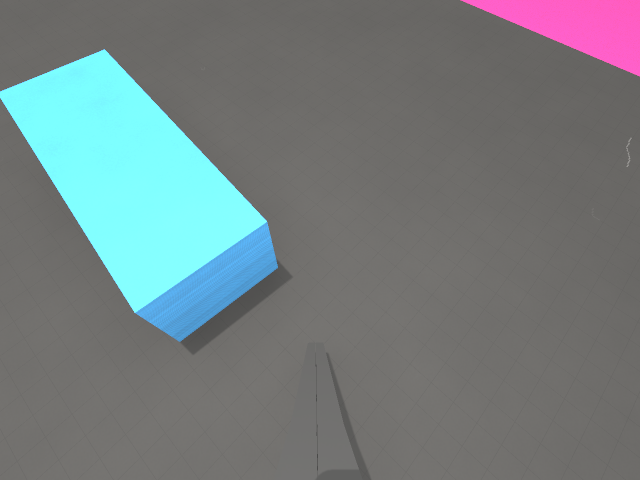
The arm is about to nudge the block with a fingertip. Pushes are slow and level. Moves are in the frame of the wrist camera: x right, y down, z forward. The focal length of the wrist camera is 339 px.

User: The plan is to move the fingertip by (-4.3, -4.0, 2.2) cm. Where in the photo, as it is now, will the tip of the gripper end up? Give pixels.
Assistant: (228, 256)

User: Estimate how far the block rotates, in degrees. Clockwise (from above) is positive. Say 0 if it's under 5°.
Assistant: 0

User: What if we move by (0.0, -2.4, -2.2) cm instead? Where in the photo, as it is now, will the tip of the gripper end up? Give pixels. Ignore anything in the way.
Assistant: (315, 307)
